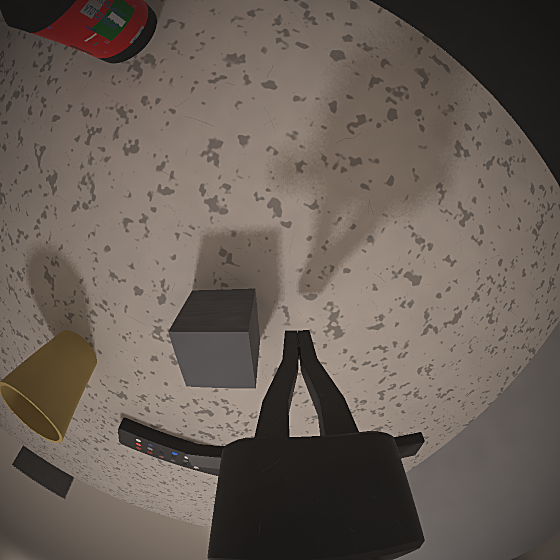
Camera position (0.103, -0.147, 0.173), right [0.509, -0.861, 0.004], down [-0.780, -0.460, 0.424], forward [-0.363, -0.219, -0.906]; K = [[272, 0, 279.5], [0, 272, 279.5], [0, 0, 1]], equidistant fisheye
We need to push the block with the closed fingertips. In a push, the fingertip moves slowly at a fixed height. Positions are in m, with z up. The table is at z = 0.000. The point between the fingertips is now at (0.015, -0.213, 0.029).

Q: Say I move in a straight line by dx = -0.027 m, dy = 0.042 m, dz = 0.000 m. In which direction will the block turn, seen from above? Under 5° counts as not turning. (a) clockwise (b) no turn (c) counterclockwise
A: b

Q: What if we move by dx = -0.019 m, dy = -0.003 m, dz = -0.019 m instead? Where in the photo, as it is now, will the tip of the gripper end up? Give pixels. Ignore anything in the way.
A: (285, 341)
